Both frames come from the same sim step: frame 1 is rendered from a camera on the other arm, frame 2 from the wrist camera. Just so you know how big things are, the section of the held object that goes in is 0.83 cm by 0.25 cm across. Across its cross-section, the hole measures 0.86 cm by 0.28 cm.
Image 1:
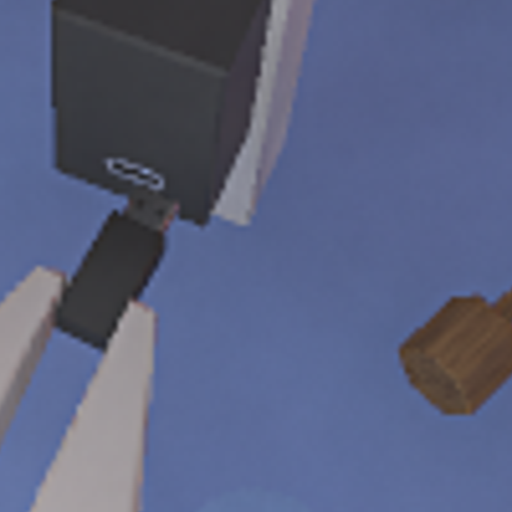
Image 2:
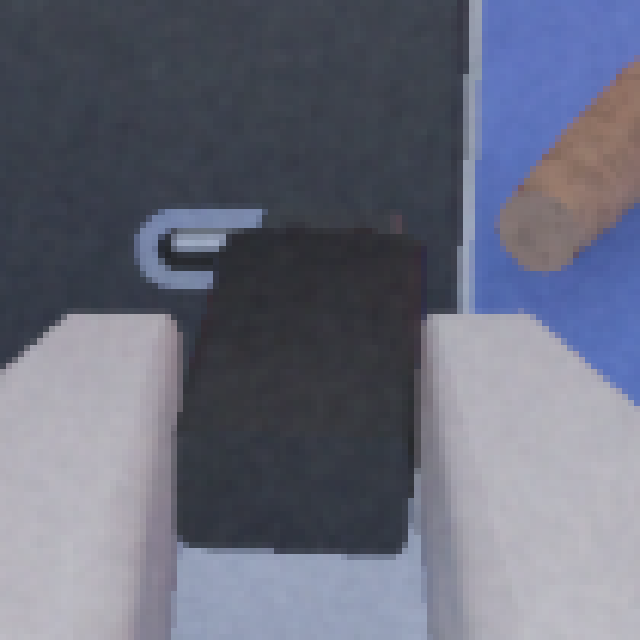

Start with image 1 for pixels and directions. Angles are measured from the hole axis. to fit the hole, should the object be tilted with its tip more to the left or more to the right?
left
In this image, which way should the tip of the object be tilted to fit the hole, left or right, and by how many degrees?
Left, 5 degrees
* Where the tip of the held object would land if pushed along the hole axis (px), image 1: (168, 175)
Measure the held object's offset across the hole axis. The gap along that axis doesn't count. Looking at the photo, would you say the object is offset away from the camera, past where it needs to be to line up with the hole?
No
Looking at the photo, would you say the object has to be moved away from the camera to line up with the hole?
Yes
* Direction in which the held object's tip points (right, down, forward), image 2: [0.07, -0.45, 0.89]
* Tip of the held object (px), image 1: (158, 196)
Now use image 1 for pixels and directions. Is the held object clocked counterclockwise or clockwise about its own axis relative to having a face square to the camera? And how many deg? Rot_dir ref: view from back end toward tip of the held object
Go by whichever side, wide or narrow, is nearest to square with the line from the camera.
Hard to tell from this view: probably between 10° clockwise and 38° counterclockwise. I'd look again from closer, or from another side.
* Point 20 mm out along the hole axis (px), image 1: (89, 271)
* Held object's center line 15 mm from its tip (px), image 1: (117, 268)
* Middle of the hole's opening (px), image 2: (230, 249)
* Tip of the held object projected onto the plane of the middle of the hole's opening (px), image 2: (332, 194)
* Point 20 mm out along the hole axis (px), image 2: (219, 420)
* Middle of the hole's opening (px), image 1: (135, 173)
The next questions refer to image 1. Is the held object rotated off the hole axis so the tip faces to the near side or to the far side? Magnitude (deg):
1° to the near side
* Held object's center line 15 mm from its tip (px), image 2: (313, 353)
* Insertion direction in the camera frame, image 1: [0.40, -0.89, 0.24]
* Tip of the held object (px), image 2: (333, 225)
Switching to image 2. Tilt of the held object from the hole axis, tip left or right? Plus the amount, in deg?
5° right
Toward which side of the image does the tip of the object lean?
Right
